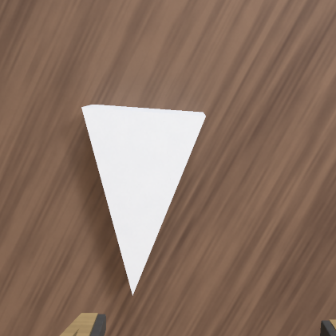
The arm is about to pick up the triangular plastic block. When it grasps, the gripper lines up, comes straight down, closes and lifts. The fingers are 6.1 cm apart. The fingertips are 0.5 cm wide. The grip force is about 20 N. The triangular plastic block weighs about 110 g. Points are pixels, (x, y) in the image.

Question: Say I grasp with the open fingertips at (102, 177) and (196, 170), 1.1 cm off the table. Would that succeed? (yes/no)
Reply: yes
